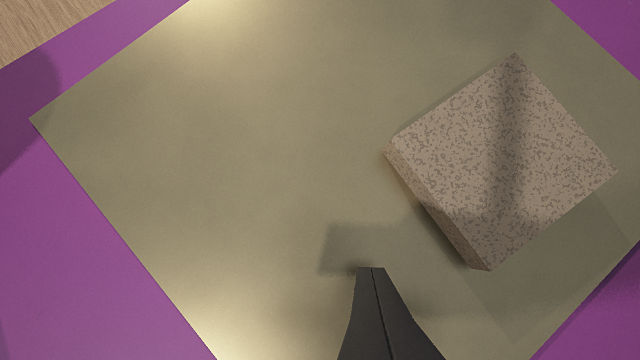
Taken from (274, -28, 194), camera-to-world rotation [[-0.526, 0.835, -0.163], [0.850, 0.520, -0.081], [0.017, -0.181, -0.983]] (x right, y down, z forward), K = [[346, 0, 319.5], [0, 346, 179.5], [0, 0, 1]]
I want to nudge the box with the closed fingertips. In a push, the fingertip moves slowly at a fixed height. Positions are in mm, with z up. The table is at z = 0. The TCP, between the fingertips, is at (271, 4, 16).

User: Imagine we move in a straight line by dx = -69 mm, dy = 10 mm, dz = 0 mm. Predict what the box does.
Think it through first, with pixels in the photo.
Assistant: The push goes from (369, 271) to (450, 168).
In the photo, it goes mostly up.
The center of mass is at (493, 160). Projected to the push's height, it's at (497, 158).
The push's line passes left of the center of mass.
Pushing up, left of the center of mass, turns it clockwise.
Answer: It slides, and turns clockwise by about 10° (seen from above).

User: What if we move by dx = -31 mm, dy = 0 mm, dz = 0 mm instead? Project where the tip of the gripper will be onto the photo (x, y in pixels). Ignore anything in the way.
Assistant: (399, 219)

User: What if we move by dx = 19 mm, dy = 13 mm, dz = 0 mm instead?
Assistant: (372, 319)
